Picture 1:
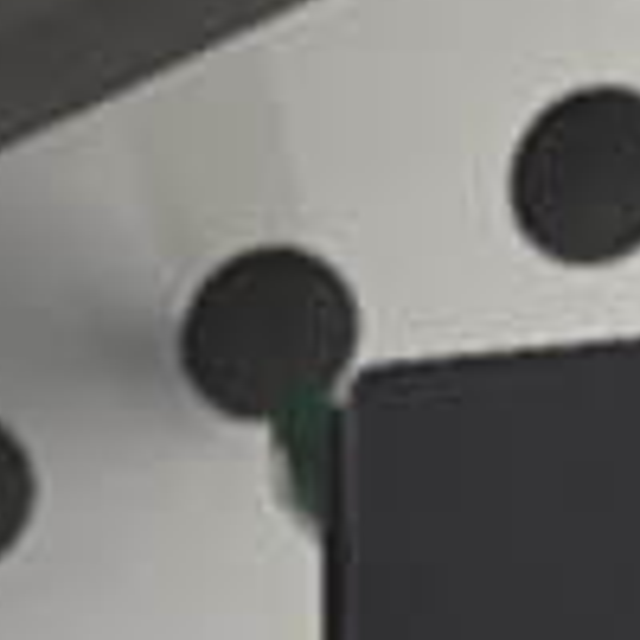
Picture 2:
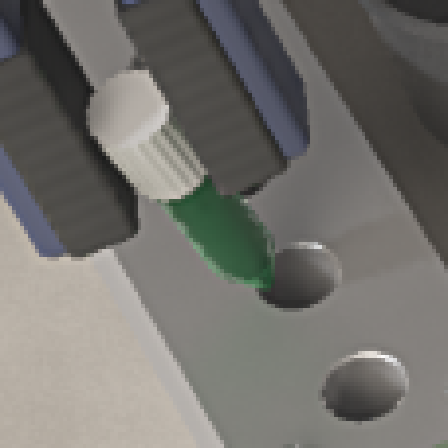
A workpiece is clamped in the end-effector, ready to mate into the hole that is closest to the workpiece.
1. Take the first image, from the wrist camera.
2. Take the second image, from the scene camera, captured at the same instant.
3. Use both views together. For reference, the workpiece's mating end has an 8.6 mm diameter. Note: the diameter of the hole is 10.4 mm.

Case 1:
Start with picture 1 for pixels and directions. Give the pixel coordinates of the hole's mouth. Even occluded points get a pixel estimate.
(269, 335)

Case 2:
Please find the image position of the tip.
(283, 400)

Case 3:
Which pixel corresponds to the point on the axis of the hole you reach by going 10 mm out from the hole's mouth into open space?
(316, 382)

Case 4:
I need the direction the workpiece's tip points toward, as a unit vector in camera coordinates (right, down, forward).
[-0.32, -0.52, 0.79]

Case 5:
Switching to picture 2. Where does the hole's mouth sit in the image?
(297, 275)

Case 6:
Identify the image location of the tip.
(266, 282)

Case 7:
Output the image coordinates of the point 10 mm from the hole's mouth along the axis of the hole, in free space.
(280, 223)

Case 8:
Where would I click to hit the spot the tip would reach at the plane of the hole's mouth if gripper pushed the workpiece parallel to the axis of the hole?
(266, 284)

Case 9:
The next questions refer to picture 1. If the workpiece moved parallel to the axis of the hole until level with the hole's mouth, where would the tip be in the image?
(282, 398)

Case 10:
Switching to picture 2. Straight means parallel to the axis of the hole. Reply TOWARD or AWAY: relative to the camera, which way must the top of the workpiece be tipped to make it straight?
AWAY

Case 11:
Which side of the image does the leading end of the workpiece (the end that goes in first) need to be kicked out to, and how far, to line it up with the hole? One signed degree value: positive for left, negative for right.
12.3°

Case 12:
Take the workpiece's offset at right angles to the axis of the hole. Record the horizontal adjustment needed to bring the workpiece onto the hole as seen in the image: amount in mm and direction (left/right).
4.0 mm right

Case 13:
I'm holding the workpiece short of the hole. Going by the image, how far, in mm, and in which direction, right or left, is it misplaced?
4.0 mm, left

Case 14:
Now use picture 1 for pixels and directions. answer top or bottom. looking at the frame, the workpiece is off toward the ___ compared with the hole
bottom

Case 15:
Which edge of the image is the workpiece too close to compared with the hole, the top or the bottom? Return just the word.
bottom
